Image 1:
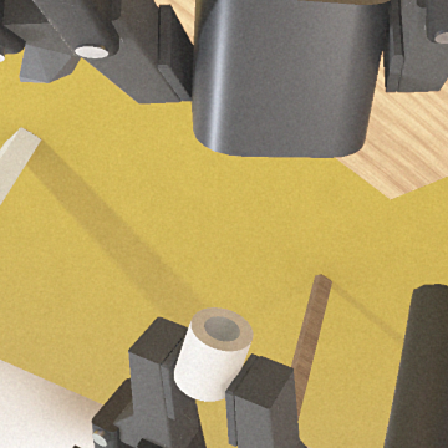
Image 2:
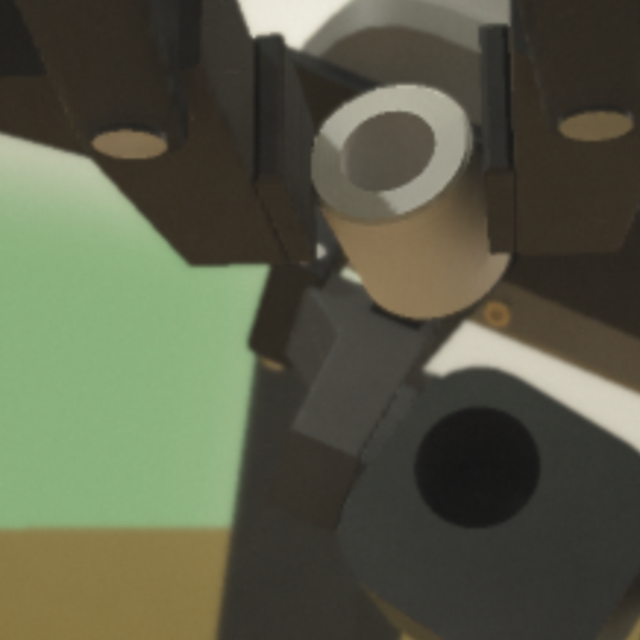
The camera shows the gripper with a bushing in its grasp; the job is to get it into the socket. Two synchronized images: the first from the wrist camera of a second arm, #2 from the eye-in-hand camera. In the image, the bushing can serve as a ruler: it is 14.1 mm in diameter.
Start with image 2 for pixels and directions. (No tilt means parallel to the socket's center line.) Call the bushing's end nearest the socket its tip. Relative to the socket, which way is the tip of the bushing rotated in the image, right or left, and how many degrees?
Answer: Right, 5 degrees
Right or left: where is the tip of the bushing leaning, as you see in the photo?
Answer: right
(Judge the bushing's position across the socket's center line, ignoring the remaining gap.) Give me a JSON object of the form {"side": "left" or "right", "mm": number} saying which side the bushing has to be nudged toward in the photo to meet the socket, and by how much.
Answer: {"side": "left", "mm": 3}
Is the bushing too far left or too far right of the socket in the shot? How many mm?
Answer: Right, 3 mm
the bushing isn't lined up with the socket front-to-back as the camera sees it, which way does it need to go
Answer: forward, toward the camera
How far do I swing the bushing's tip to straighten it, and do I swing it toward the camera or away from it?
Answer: 13°, away from the camera
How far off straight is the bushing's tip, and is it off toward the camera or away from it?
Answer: 13°, toward the camera
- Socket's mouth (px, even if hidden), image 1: (250, 124)
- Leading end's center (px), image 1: (222, 328)
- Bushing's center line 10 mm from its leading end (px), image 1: (210, 362)
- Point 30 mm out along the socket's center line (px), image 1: (238, 246)
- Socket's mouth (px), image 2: (477, 466)
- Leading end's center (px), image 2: (434, 250)
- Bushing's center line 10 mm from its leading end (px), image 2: (403, 185)
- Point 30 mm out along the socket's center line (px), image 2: (446, 384)
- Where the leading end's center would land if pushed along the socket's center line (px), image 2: (485, 413)
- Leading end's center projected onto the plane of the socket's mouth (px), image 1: (238, 140)
